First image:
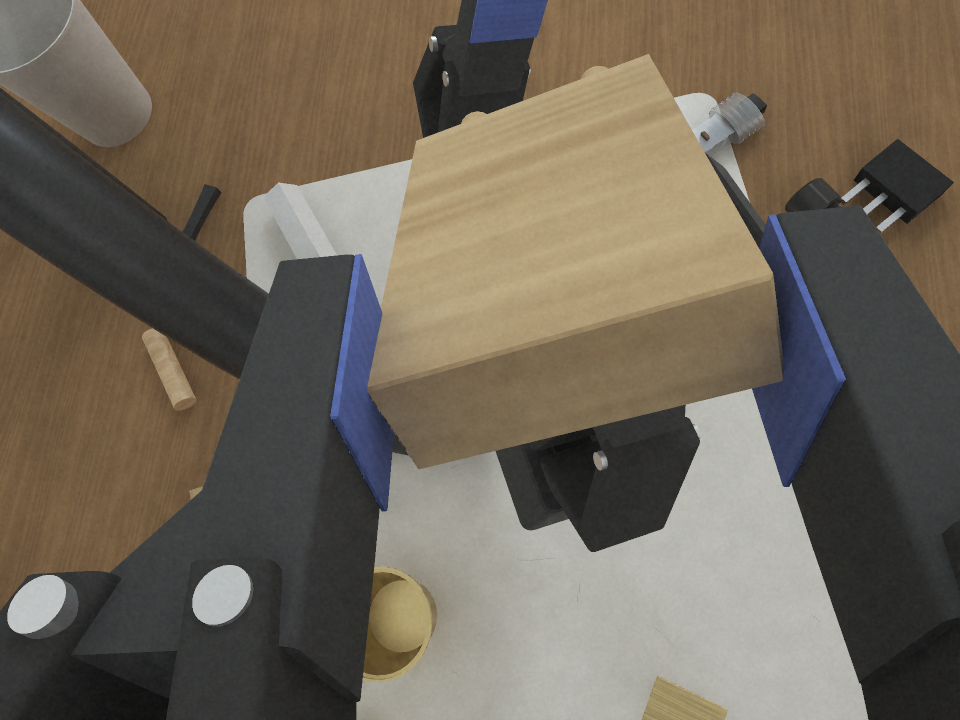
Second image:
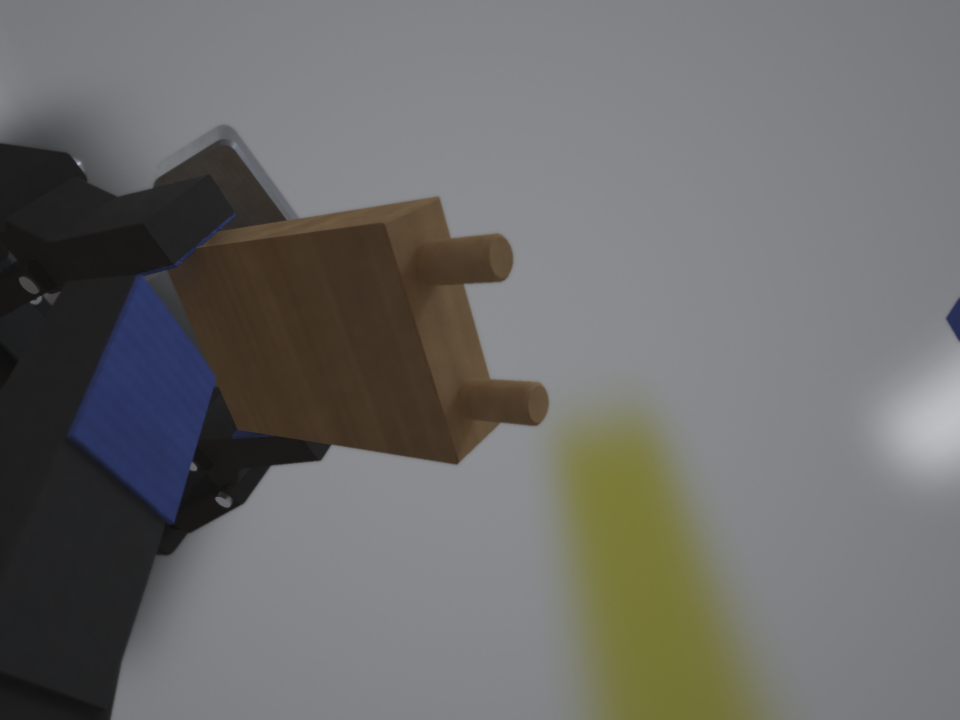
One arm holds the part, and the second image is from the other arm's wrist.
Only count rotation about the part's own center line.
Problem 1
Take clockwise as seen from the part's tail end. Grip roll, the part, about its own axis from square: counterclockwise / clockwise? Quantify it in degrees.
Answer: counterclockwise, 14°
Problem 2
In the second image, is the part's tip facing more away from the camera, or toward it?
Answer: toward
